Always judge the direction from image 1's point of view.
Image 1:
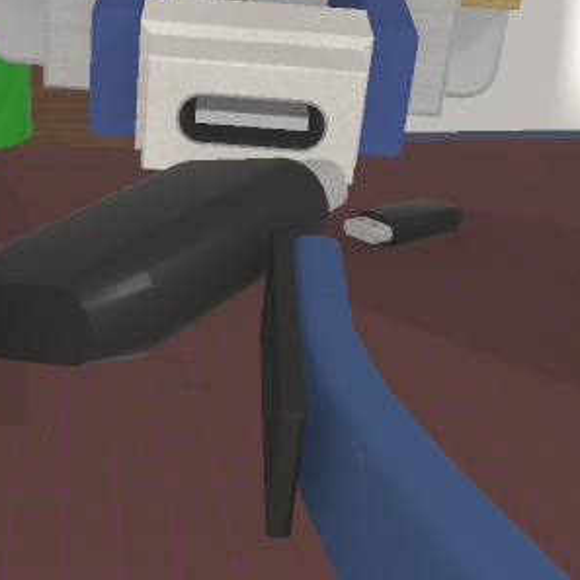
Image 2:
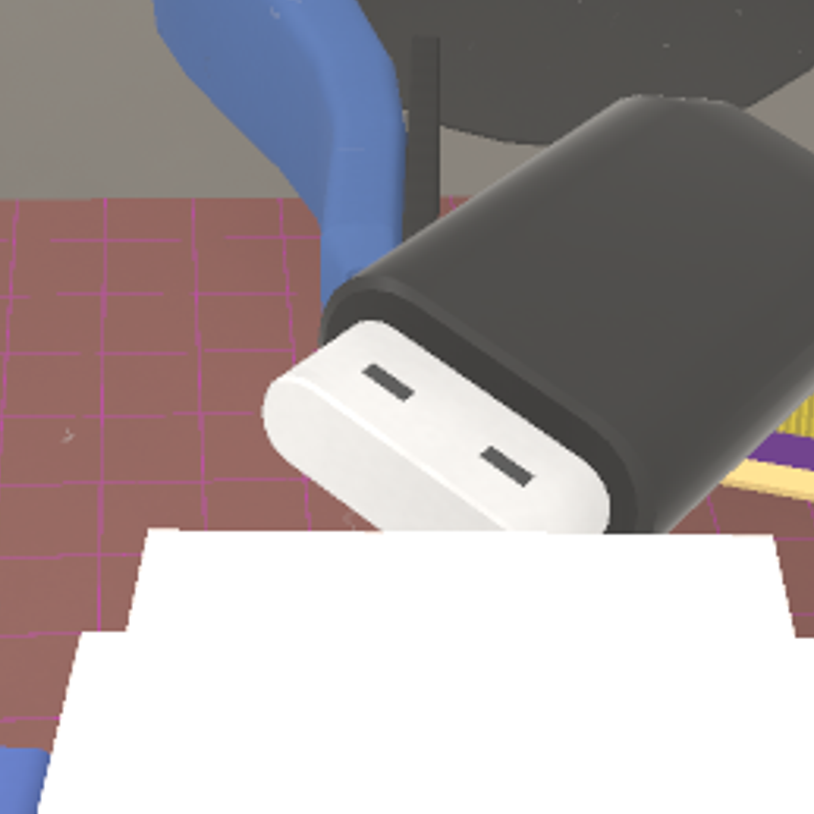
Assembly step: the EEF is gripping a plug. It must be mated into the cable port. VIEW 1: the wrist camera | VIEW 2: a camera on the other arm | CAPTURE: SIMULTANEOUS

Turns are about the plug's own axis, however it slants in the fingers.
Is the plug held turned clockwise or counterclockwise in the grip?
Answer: counterclockwise
